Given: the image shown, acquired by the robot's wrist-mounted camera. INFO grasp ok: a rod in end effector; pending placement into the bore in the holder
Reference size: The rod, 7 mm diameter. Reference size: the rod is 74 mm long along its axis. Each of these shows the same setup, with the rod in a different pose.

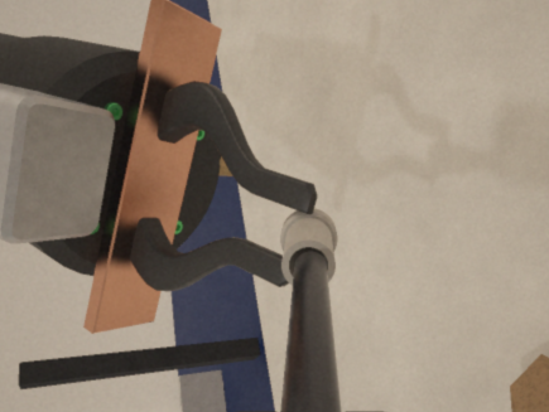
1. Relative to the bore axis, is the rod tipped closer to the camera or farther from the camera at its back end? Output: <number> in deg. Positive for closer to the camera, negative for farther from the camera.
0
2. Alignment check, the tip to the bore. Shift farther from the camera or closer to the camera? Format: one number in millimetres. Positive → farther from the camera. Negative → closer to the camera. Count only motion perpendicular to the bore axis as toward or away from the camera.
0.2
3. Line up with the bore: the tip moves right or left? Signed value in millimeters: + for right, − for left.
-0.4
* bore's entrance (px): (308,265)
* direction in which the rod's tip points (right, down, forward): [0.01, -0.27, 0.96]

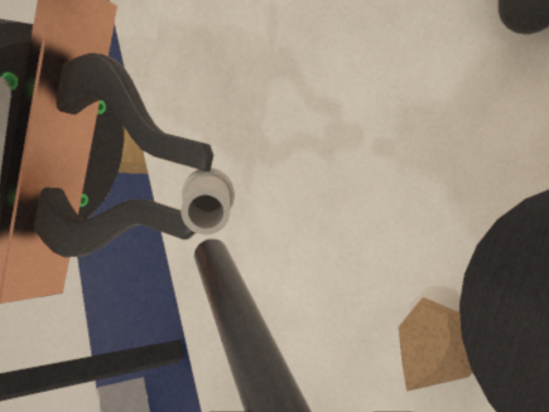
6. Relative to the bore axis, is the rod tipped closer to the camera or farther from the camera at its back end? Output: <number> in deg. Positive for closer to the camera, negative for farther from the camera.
-2
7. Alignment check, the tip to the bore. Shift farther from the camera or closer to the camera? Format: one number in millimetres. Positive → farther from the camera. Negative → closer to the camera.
-3.6
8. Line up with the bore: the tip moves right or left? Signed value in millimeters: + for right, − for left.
-2.2
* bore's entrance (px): (205,211)
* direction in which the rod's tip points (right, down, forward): [-0.34, -0.34, 0.88]

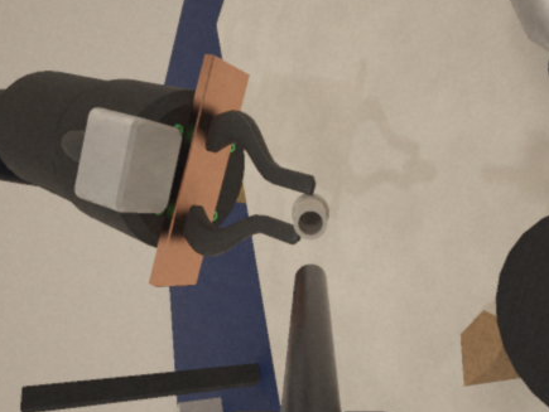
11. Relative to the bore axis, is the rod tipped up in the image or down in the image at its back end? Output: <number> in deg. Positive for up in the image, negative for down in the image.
0
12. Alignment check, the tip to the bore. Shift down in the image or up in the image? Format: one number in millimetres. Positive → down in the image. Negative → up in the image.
0.0
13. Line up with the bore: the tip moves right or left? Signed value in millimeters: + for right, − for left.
0.0
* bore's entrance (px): (310,223)
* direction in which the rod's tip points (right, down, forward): [0.01, -0.22, 0.98]

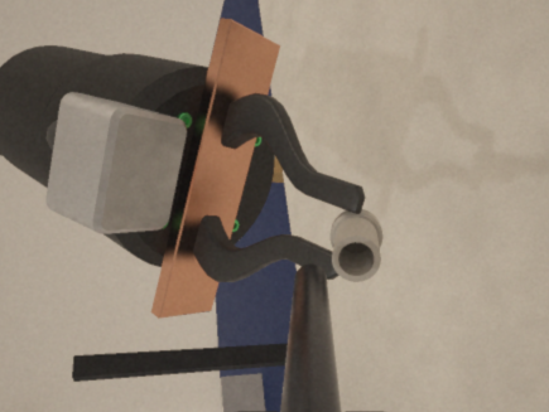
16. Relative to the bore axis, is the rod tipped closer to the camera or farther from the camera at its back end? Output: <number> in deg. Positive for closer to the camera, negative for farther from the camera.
3
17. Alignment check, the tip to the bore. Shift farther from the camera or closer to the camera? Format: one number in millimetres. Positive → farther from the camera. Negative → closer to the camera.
-1.5
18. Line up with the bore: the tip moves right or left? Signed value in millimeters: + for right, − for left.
9.6
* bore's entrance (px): (356,259)
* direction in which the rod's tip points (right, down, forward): [0.01, -0.22, 0.98]

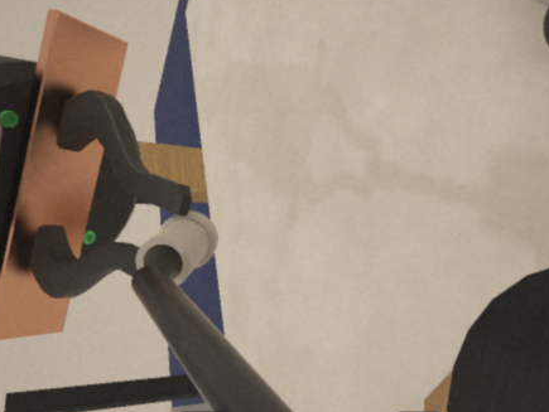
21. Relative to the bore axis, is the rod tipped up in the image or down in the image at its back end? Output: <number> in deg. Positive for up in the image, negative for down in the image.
-2
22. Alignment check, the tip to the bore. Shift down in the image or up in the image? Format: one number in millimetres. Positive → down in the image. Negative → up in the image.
-1.4
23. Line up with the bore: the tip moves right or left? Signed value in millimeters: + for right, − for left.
0.3
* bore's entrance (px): (162,263)
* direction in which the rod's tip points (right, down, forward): [-0.53, -0.22, 0.82]

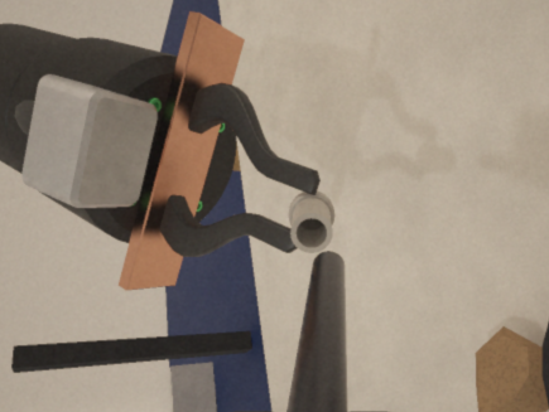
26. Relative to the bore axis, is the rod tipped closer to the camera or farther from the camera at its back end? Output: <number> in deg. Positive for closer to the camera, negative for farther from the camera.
1
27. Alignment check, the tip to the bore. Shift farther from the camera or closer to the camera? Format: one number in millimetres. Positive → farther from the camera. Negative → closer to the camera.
1.4
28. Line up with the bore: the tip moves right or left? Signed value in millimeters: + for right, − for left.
-3.7
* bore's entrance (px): (311,233)
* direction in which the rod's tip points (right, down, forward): [0.08, -0.28, 0.96]

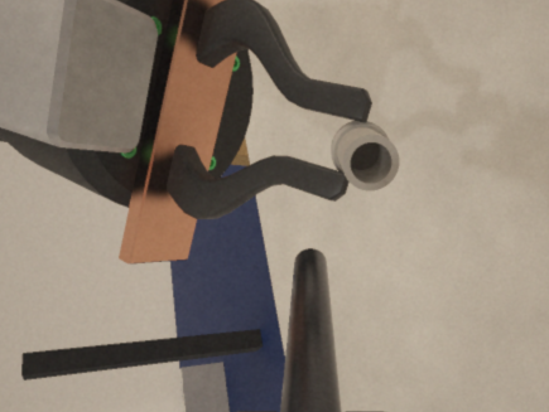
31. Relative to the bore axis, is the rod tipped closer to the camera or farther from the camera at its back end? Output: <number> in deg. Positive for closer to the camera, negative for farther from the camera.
0
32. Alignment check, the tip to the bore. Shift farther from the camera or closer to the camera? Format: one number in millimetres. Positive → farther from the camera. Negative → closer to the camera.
-17.2
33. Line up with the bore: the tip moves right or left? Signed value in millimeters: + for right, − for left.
17.3
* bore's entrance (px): (371,163)
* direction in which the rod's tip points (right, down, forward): [0.01, -0.29, 0.96]
